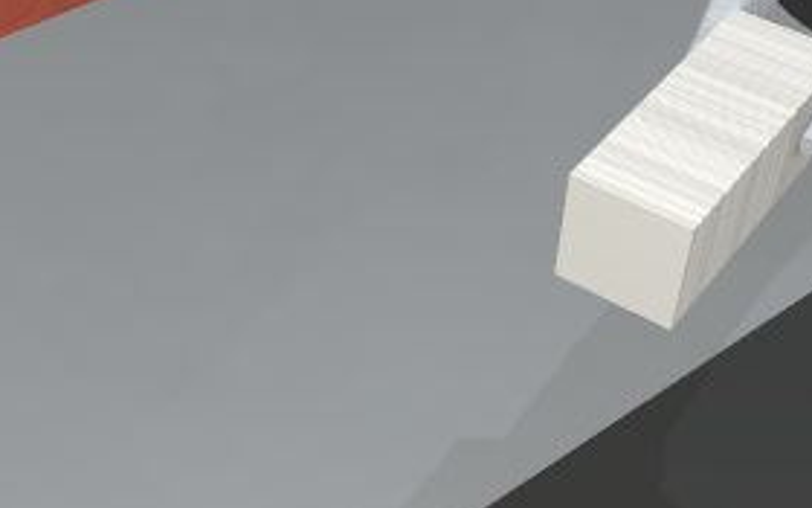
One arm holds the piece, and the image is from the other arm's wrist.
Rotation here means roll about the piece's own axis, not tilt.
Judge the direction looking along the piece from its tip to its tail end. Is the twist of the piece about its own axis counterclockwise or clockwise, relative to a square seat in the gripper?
clockwise
